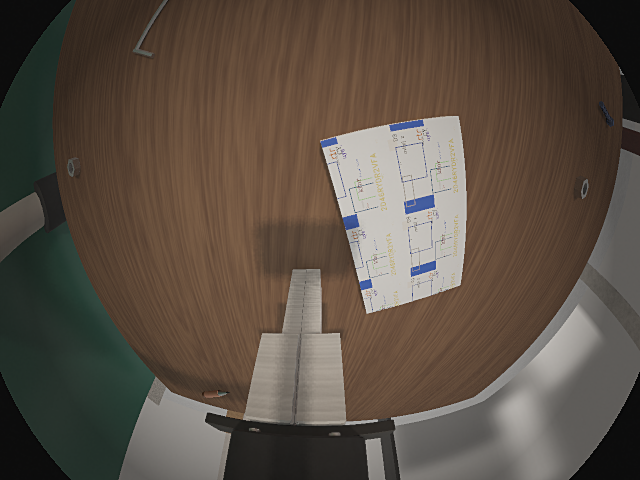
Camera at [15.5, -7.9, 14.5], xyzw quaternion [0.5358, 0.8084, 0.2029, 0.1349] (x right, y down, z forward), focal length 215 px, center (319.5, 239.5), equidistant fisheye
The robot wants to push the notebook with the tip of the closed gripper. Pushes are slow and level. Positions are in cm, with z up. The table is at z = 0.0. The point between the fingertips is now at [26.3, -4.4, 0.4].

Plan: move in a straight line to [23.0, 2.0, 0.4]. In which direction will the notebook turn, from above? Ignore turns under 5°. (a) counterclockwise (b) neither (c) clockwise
a

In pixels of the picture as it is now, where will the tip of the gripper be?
[393, 273]

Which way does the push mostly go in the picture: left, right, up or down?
right

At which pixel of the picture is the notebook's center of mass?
[410, 225]

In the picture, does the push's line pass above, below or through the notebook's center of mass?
Below it

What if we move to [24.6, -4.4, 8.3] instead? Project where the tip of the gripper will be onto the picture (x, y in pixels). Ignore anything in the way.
[312, 350]

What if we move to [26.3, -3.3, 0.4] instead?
[319, 283]

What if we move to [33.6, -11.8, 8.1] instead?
[186, 367]

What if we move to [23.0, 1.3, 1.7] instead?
[389, 280]

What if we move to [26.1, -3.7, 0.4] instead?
[317, 280]
